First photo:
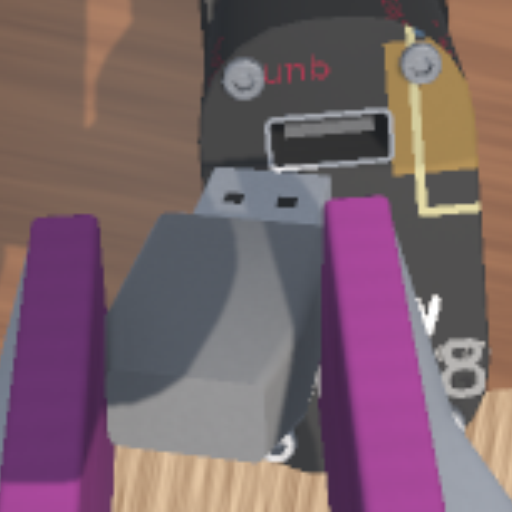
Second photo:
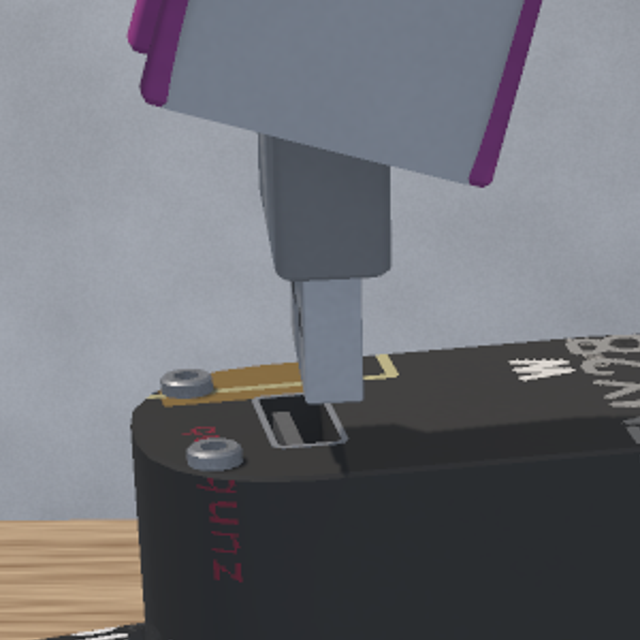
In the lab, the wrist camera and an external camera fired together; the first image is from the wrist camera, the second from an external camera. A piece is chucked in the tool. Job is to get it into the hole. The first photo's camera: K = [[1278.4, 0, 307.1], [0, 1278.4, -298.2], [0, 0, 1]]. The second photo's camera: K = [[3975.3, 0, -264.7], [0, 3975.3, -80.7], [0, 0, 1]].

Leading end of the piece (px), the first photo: (272, 190)
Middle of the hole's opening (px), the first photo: (330, 139)
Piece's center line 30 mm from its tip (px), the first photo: (194, 393)
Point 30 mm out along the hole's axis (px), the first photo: (348, 312)
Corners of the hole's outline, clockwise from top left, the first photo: (269, 122), (387, 112), (390, 156), (273, 167)
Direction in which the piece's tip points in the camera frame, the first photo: [0.18, -0.16, 0.97]
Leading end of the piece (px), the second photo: (327, 366)
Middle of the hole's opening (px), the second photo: (299, 419)
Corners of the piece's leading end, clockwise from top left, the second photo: (291, 330), (347, 327), (364, 403), (305, 406)
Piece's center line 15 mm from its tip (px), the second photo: (323, 197)
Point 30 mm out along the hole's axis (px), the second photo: (275, 59)
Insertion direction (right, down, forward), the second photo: [0.09, 0.98, 0.18]
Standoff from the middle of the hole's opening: 6.3 mm
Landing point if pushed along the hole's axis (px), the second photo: (332, 442)
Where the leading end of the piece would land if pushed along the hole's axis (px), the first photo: (272, 159)
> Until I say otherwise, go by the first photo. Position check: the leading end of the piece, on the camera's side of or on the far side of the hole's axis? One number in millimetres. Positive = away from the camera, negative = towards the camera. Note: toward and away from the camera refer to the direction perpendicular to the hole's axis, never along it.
1.8
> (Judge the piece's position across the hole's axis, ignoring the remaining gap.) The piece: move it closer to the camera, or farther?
Closer
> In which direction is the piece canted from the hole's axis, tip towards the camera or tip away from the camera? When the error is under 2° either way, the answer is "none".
none
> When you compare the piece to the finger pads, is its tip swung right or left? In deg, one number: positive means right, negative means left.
16
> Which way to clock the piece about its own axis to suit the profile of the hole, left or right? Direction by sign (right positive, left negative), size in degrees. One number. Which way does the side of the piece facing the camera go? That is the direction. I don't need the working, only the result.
-3
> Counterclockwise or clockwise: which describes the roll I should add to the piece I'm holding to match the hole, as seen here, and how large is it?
Counterclockwise, 3°.
